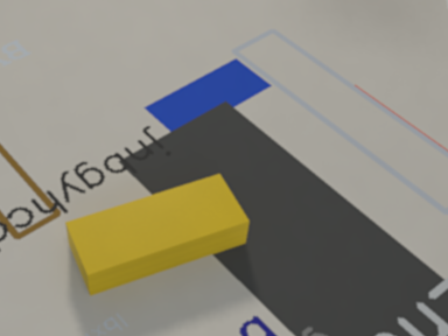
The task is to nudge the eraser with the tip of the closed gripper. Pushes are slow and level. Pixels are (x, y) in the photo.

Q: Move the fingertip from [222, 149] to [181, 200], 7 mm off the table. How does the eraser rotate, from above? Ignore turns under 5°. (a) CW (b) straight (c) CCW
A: a
